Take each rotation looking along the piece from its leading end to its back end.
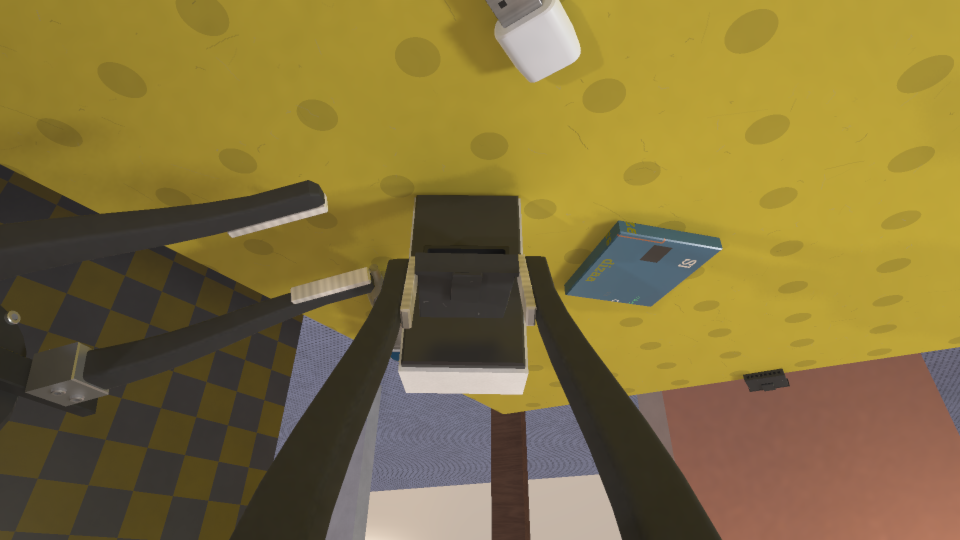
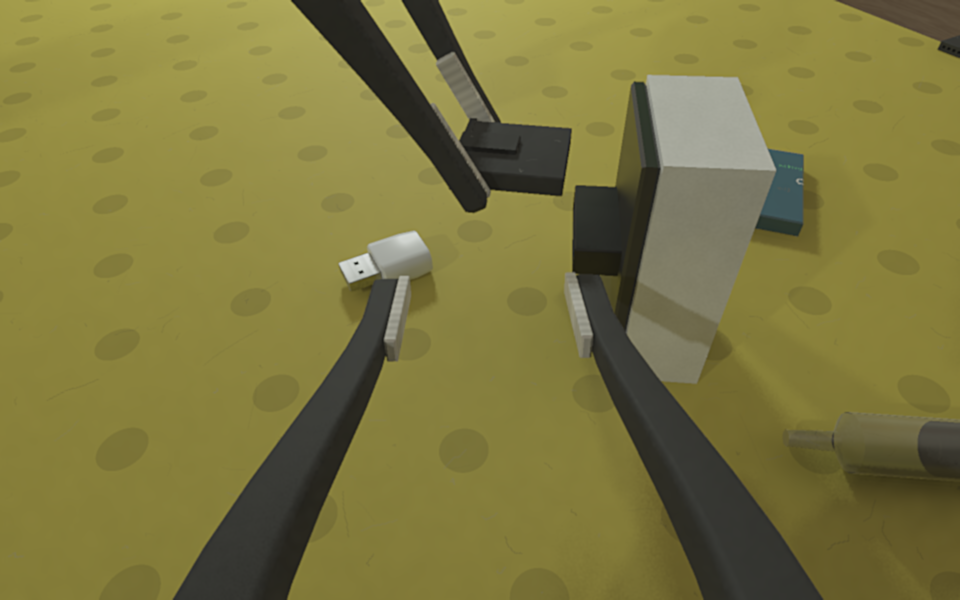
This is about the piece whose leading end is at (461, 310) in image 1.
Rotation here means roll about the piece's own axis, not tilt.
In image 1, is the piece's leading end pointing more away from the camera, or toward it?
Away
